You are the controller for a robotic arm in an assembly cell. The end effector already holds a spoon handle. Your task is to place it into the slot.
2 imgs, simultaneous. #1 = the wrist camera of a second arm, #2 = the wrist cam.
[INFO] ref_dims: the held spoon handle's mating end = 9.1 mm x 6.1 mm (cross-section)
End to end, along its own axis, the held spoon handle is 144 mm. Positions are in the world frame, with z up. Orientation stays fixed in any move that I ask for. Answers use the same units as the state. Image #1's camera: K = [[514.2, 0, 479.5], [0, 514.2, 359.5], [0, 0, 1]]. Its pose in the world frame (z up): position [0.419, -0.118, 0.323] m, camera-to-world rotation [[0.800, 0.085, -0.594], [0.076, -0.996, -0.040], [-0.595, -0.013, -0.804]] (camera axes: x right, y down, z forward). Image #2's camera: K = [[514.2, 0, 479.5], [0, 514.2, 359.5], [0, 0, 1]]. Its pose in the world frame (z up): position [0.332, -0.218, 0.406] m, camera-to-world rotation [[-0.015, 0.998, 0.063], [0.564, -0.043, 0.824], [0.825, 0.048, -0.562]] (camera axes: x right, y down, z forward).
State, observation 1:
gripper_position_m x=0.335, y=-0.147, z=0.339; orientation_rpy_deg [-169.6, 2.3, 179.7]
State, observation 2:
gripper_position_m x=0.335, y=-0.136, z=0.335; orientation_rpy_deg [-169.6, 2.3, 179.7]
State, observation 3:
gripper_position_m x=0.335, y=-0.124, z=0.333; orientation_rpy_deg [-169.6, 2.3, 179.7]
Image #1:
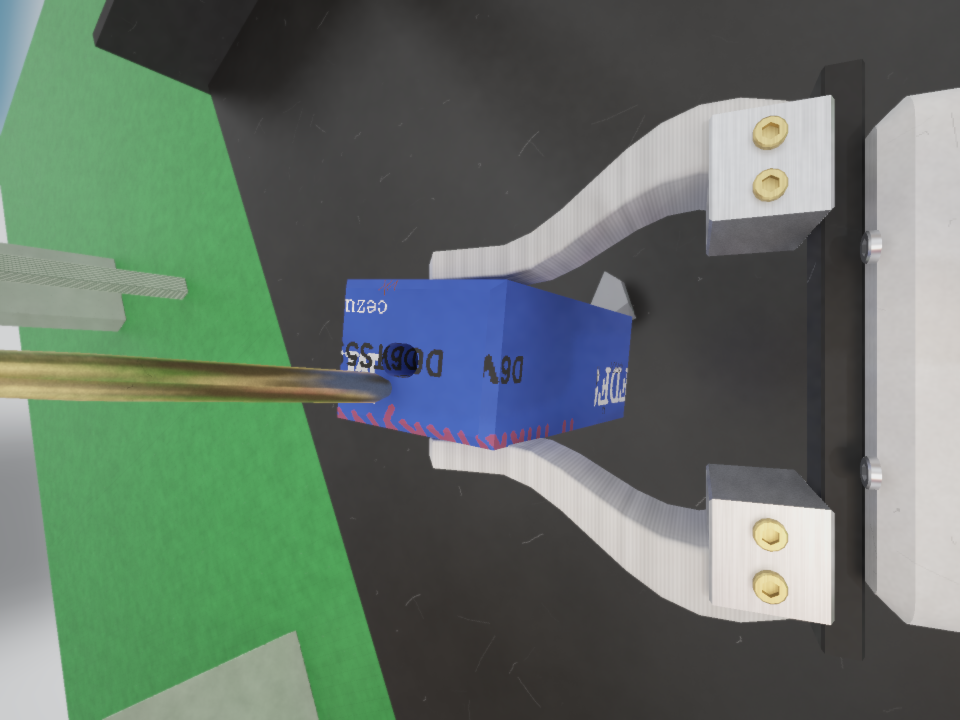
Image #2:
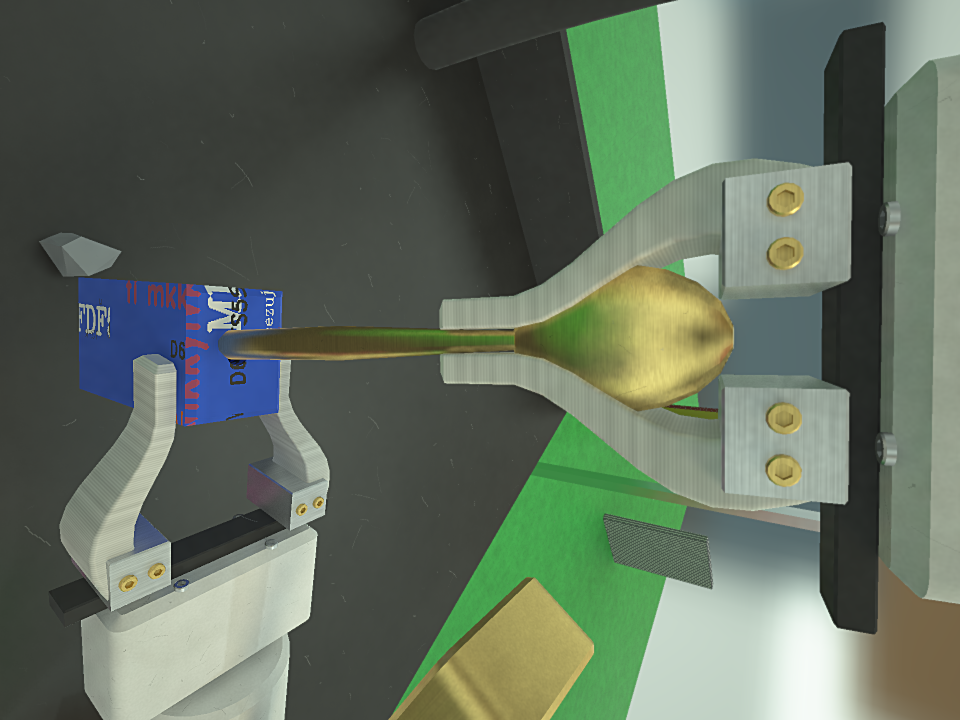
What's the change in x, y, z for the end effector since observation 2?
x=0.000, y=0.012, z=-0.002
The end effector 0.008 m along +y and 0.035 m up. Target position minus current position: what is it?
x=0.000, y=0.008, z=0.035
